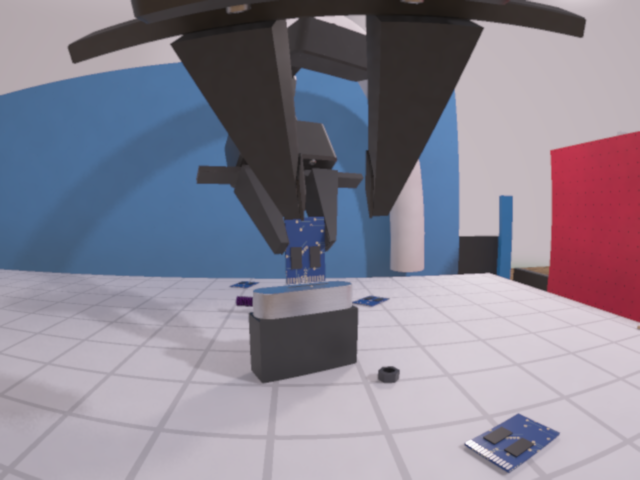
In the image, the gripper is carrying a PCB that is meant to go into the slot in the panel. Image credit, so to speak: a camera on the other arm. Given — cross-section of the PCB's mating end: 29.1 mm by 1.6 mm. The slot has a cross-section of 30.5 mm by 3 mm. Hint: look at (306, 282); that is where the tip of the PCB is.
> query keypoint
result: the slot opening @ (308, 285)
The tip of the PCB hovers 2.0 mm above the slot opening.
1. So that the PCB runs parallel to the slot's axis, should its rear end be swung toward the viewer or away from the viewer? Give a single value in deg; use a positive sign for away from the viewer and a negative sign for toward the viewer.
-3
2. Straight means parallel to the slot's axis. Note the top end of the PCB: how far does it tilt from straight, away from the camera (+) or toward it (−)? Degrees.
3°
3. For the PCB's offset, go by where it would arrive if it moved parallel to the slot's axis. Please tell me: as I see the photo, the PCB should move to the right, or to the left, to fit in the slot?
To the right
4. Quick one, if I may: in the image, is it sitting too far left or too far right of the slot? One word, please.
left
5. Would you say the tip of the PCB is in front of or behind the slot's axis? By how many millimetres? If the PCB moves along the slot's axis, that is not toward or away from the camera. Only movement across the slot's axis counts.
Can't tell exactly from this view: probably between 12.0 mm in front and 2.0 mm behind. A closer look or another angle would help.
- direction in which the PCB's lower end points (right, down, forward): [0.03, 1.00, 0.01]
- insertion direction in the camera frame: [0.00, 1.00, 0.06]
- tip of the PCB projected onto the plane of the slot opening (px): (306, 285)
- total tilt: 3 degrees
